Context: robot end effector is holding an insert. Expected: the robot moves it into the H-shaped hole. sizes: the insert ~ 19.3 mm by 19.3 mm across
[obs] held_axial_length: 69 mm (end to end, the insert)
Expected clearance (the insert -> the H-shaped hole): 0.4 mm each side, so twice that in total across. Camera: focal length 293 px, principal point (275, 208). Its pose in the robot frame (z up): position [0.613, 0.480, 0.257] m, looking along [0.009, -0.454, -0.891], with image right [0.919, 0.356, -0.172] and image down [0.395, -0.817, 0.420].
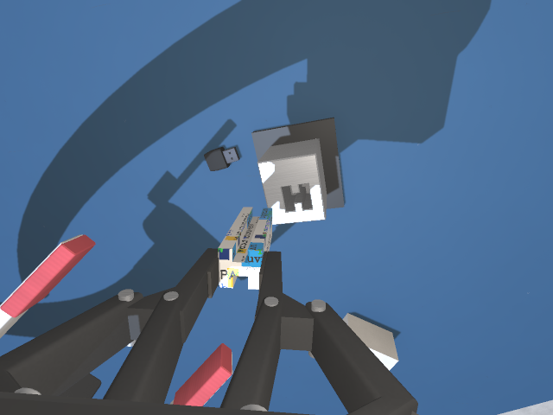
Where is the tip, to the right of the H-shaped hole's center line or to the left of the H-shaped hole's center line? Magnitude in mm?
Left, 19.7 mm
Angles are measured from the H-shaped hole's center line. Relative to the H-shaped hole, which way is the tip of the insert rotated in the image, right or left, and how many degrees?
Left, 3 degrees
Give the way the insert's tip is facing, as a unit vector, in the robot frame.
[-0.05, -0.19, -0.98]
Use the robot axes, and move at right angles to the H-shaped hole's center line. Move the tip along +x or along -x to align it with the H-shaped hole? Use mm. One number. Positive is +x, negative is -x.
19.1
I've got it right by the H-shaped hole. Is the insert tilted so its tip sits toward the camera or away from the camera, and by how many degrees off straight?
Tip away from the camera, 11°
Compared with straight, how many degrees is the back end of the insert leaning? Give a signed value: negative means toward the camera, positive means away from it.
-11°
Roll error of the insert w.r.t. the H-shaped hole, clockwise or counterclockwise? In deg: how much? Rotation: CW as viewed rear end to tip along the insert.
Clockwise, 12°
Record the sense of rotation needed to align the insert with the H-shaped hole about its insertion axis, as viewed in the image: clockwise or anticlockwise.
anticlockwise
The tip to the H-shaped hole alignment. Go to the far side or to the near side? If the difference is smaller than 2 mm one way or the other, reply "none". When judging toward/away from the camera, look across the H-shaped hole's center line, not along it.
Near side
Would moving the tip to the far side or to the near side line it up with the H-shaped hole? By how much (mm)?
Near side, 12.7 mm
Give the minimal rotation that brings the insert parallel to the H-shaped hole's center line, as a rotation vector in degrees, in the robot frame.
[11, -3, 0]
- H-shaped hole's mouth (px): (296, 198)
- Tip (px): (257, 221)
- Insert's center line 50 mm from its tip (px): (246, 252)
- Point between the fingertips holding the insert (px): (244, 261)
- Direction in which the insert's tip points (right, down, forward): [0.06, -0.27, 0.96]
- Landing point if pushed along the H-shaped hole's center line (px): (266, 203)
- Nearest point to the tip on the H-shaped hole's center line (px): (291, 216)
